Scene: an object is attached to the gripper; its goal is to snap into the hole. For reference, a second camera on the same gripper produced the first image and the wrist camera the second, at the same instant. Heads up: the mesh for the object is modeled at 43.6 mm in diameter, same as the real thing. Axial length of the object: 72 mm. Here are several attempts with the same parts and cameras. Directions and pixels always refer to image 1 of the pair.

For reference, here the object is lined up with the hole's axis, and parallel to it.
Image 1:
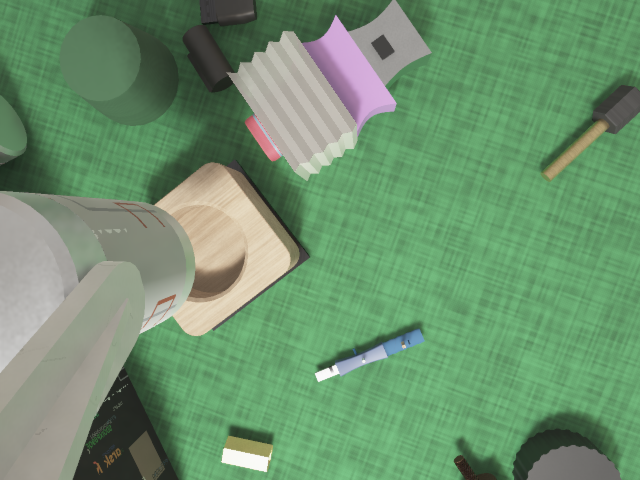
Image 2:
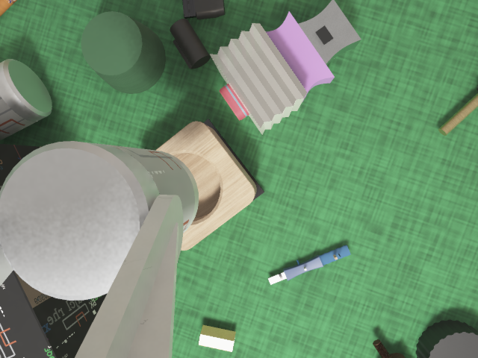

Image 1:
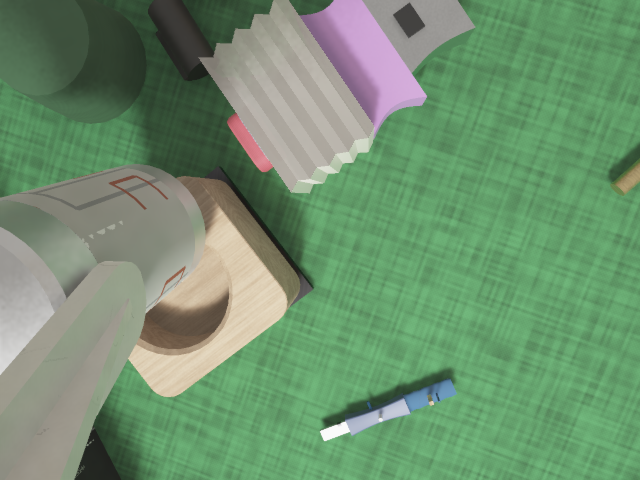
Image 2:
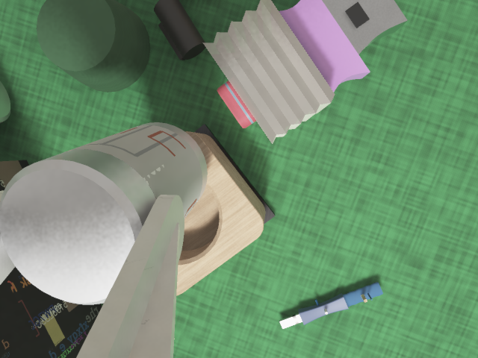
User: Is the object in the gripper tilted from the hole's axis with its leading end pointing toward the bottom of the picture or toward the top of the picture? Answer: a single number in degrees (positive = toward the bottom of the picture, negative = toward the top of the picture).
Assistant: -10

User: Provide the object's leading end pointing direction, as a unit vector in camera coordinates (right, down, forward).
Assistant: [0.16, -0.29, 0.94]

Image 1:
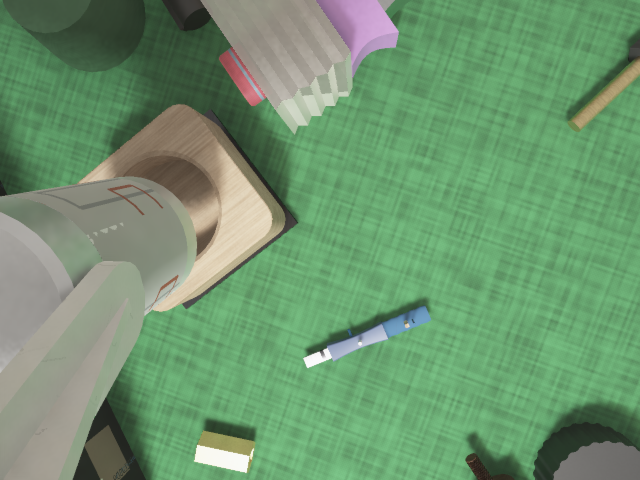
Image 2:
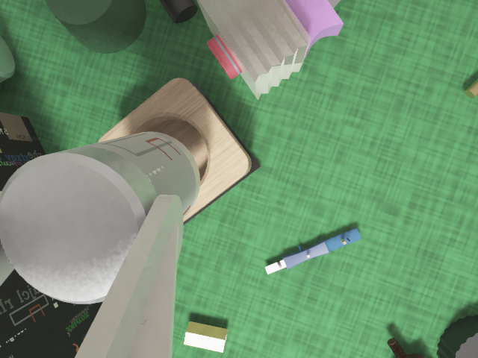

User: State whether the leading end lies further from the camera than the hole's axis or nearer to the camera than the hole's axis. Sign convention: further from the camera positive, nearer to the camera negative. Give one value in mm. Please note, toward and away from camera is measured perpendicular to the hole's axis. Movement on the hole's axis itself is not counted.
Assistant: -2.5

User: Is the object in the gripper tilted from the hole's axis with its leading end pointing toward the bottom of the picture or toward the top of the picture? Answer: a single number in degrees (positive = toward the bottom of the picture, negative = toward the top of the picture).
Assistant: -9

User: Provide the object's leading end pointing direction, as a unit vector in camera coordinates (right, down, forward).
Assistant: [0.10, -0.21, 0.97]

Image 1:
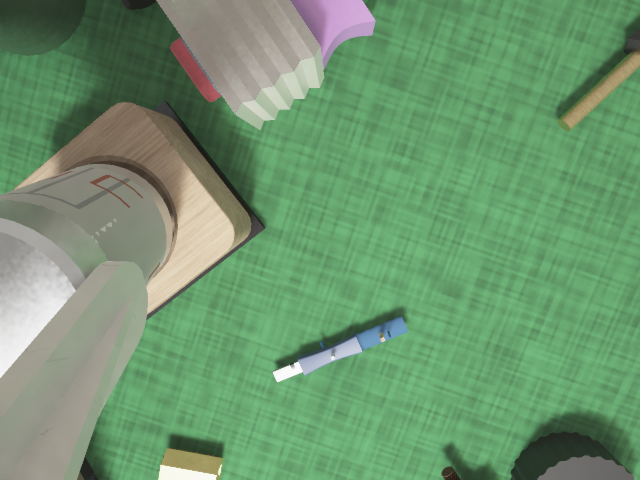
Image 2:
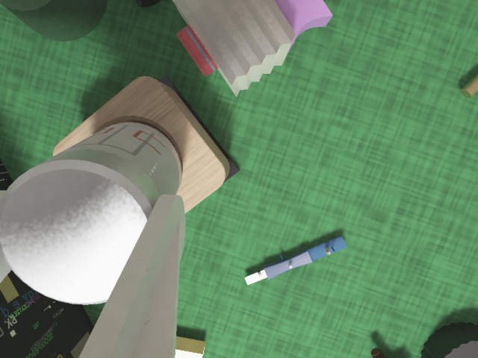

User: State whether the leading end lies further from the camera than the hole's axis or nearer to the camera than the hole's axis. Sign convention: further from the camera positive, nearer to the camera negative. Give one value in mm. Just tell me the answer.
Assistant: -2.8

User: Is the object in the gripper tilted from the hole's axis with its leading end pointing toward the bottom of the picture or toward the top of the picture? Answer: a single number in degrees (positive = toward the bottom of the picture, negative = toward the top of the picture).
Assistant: -11

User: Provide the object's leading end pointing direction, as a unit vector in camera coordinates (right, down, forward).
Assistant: [-0.06, -0.29, 0.95]

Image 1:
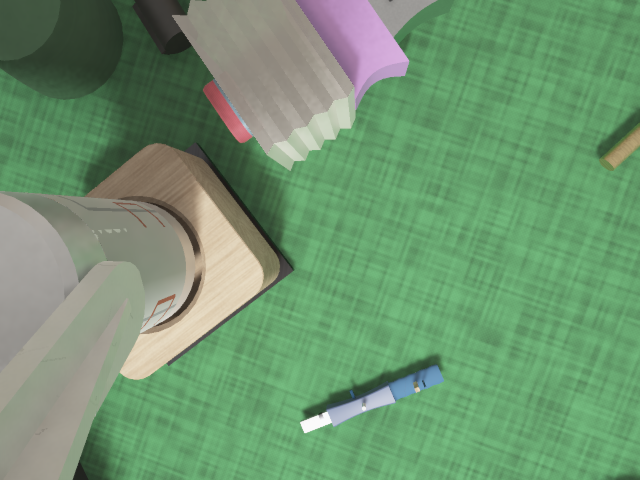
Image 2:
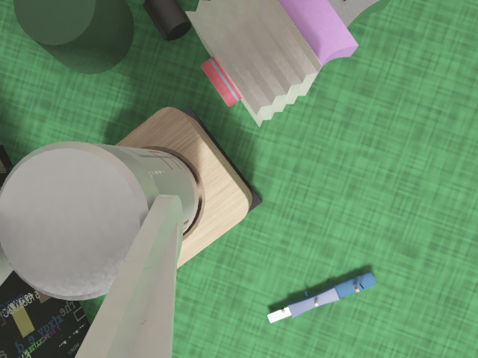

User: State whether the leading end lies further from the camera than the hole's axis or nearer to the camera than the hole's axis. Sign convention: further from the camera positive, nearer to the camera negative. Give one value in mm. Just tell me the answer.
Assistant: -0.4

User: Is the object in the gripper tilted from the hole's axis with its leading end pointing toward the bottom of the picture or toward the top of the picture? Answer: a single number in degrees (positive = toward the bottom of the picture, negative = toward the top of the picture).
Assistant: 0

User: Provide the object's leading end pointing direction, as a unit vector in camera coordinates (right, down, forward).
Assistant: [0.08, -0.05, 1.00]
